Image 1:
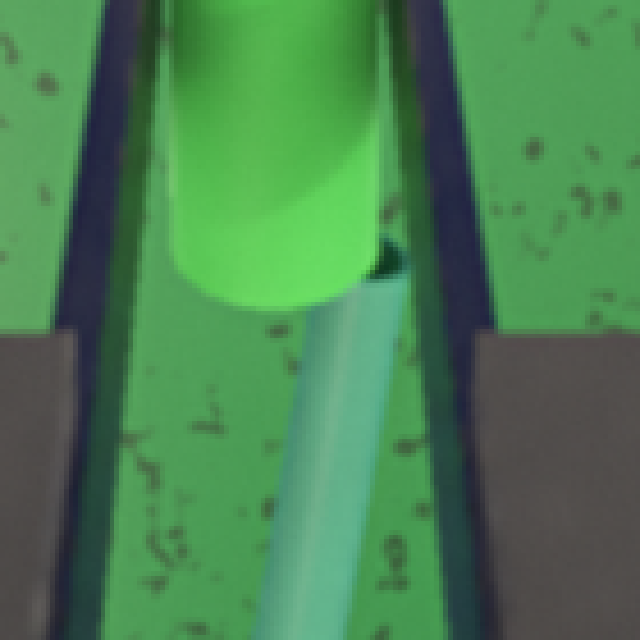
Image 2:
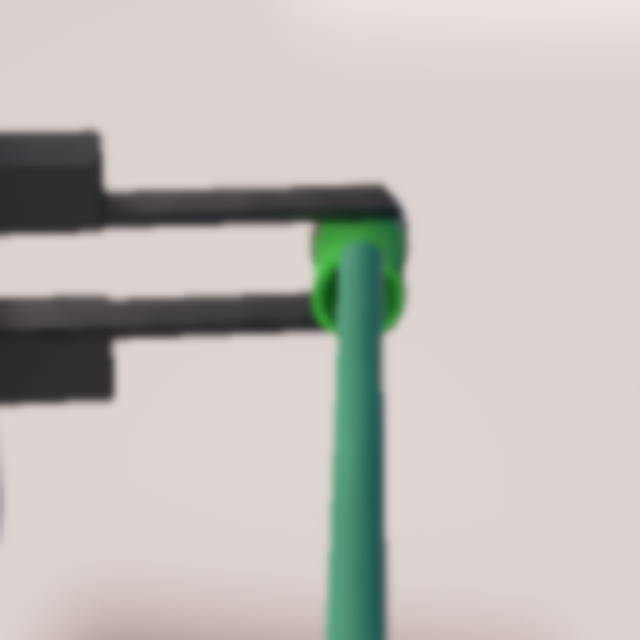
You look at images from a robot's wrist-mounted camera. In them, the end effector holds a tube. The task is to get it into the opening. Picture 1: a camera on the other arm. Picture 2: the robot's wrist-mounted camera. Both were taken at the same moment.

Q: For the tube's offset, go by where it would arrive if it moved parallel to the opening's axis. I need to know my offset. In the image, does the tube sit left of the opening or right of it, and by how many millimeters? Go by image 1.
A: Right of it, 8.0 mm
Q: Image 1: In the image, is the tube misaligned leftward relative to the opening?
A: No
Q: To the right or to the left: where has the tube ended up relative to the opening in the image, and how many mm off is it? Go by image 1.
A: To the right, 8.0 mm
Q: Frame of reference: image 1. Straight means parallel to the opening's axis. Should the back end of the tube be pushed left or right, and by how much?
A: Right, 9°
